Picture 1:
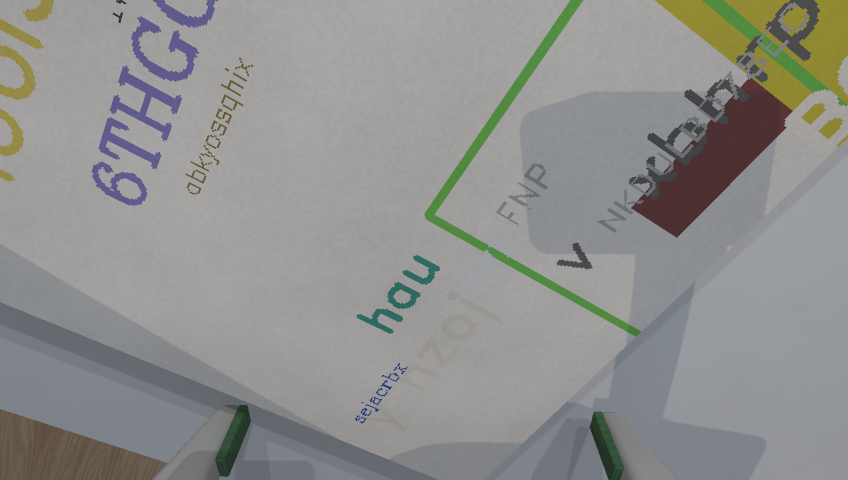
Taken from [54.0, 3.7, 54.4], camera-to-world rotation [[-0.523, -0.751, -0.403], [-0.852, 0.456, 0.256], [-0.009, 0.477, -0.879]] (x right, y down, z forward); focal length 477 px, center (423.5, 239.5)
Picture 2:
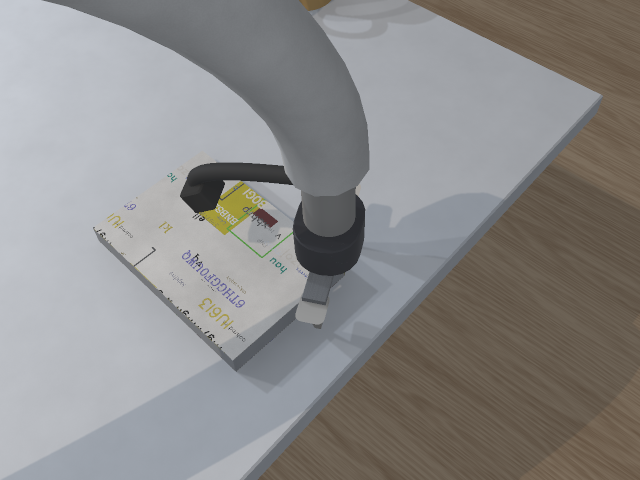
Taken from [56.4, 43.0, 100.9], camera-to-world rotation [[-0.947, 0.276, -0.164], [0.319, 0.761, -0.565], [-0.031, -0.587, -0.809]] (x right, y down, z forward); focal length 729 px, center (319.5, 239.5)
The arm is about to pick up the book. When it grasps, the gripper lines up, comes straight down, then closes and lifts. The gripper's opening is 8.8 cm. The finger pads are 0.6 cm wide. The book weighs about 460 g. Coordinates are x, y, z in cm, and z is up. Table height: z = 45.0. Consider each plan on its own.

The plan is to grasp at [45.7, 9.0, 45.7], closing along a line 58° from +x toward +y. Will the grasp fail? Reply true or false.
true

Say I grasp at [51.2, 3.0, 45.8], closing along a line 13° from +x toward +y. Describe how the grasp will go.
A finger hits the book on the way in.
